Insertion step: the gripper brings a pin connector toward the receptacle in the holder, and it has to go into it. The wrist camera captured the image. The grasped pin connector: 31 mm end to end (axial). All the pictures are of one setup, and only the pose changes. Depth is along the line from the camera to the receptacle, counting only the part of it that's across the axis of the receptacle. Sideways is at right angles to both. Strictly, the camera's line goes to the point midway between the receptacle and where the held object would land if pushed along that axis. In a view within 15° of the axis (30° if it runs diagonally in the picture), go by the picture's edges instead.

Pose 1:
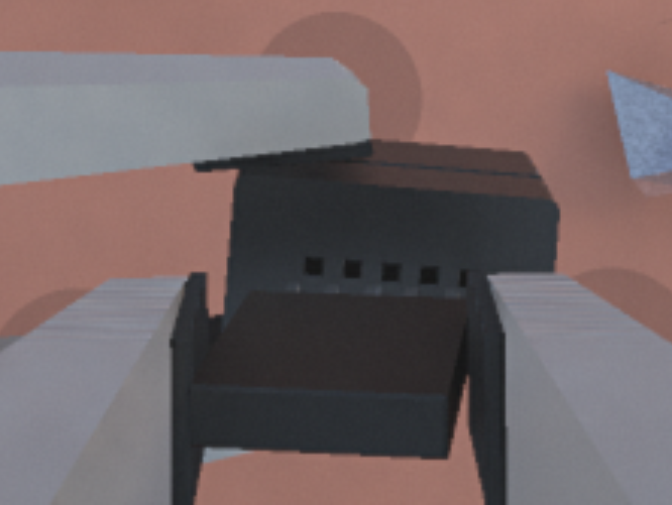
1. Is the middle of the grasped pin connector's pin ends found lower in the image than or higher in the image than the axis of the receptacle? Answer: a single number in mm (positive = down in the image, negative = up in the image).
0.2
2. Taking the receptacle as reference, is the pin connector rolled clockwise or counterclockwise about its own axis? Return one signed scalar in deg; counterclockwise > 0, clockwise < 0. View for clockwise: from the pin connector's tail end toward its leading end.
5

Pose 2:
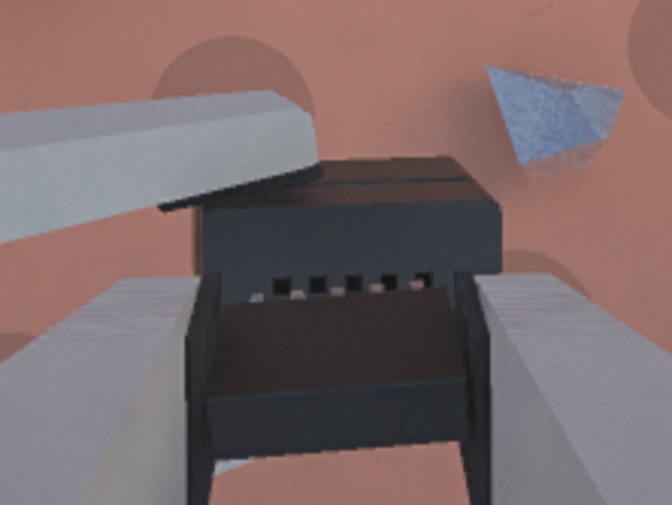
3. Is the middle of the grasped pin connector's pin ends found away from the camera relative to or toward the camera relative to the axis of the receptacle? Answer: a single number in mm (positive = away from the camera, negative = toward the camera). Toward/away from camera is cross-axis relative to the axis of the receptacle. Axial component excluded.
-5.2
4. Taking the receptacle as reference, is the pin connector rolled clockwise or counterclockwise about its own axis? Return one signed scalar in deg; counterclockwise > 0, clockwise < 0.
4

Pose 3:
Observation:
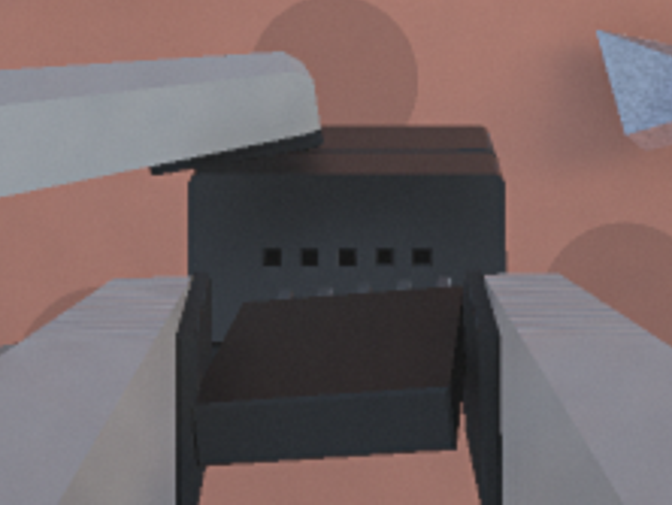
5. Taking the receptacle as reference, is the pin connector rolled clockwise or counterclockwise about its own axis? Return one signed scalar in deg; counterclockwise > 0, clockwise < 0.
6

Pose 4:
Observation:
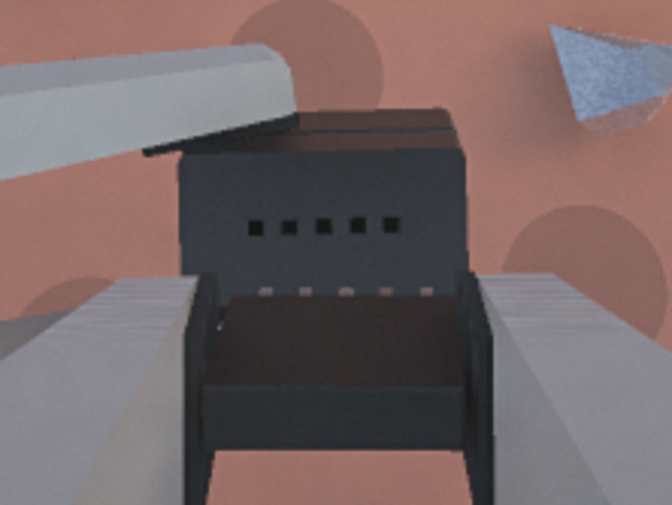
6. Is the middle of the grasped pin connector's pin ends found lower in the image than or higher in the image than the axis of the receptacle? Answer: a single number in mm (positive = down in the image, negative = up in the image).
-0.8
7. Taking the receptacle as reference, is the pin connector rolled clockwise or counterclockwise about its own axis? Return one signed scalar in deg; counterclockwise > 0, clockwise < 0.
-1

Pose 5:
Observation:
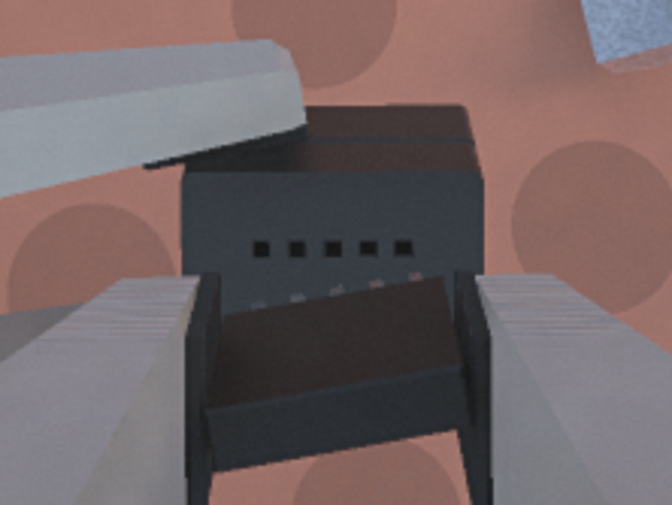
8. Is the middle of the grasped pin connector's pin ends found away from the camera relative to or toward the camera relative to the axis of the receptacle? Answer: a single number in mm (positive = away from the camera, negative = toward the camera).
-2.8
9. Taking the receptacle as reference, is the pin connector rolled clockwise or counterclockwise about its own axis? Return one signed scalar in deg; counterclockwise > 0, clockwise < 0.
10
